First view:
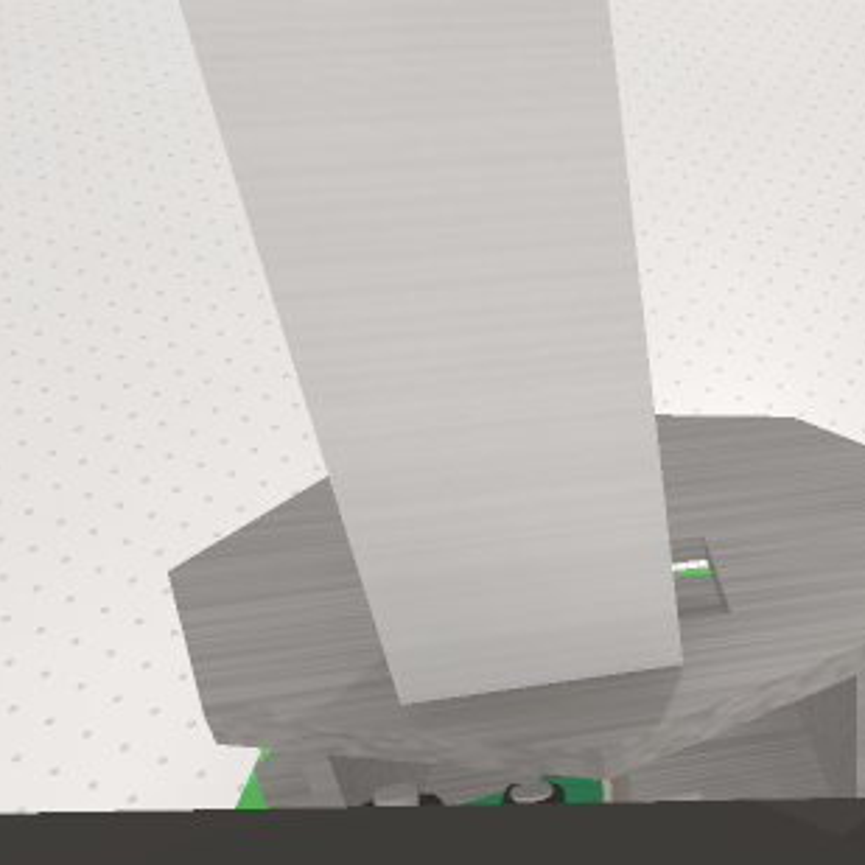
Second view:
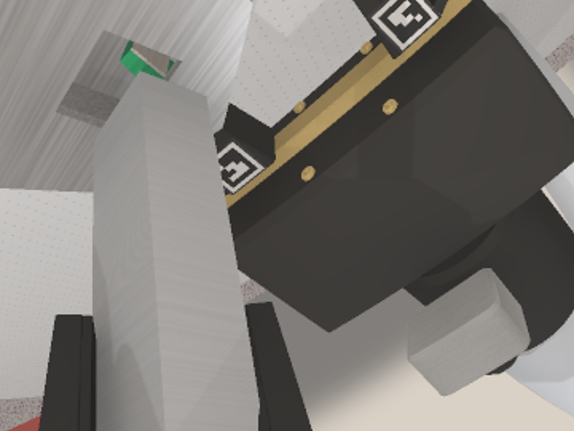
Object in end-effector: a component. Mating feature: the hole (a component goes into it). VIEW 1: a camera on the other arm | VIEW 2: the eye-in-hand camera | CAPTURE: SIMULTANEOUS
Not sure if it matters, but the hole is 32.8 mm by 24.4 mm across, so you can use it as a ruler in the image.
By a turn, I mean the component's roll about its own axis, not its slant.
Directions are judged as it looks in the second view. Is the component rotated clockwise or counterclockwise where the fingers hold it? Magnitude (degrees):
30 deg clockwise

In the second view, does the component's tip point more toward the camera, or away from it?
away

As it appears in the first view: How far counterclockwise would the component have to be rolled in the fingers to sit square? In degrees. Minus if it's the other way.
30

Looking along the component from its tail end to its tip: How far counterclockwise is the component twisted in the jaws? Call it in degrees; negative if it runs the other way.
-30

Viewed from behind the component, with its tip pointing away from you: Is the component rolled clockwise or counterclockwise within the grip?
clockwise
